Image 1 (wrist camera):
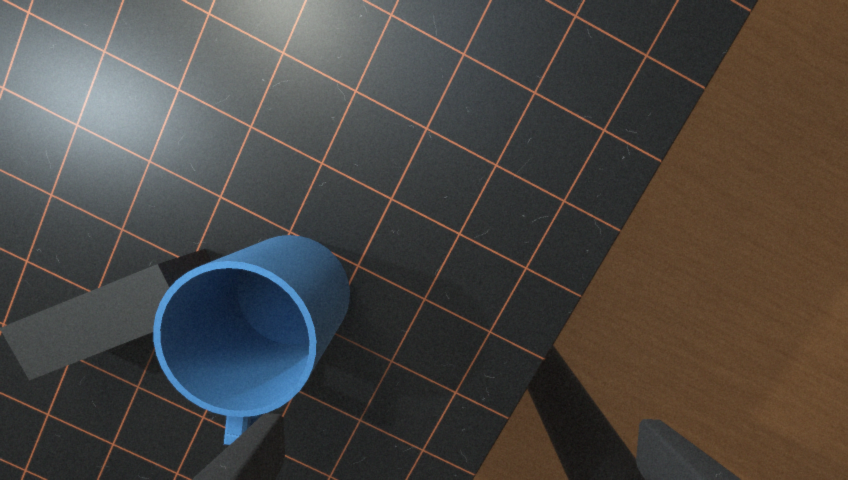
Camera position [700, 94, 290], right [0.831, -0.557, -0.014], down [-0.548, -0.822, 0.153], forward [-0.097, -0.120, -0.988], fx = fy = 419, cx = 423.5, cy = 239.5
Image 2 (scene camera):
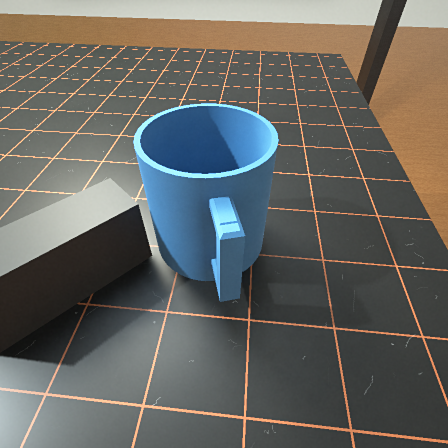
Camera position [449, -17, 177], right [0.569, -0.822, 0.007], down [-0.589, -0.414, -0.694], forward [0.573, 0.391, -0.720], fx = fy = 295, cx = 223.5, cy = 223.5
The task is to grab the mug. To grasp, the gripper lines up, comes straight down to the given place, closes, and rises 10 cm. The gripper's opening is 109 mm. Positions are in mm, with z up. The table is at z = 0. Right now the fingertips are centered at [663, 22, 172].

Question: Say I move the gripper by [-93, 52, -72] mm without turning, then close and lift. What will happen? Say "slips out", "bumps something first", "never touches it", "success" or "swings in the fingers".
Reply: never touches it
